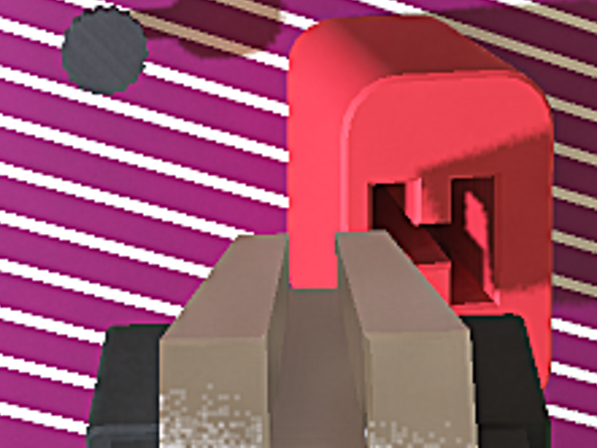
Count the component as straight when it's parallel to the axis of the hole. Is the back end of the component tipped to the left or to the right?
left
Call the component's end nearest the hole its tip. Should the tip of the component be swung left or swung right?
It should be swung left.
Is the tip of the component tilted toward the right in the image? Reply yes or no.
yes
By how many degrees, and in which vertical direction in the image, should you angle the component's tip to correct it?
17.3° up
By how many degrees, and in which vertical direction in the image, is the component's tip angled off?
17.3° down
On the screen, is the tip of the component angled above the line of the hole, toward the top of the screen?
No
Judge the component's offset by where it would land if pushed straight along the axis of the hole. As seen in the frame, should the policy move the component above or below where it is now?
Below
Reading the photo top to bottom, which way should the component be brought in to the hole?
Toward the bottom
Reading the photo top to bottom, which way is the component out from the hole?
Toward the top
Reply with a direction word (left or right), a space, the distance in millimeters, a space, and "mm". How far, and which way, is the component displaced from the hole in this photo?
left 32.0 mm
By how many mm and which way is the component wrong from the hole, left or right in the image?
32.0 mm left
